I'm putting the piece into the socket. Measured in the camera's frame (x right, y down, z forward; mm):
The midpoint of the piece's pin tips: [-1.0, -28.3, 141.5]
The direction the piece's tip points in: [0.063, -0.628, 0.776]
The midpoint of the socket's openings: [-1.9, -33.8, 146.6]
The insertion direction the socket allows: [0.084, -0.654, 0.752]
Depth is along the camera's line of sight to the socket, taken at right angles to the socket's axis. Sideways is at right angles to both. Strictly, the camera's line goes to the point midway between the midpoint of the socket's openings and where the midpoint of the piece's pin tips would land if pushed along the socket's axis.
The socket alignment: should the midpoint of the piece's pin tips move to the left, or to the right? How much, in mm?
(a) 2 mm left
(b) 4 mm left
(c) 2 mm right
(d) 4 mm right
a

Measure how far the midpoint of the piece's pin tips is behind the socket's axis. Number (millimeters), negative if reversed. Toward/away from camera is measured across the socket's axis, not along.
1

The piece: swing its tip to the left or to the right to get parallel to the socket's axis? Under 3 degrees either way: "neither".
neither

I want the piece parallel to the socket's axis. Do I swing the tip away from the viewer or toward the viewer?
Toward
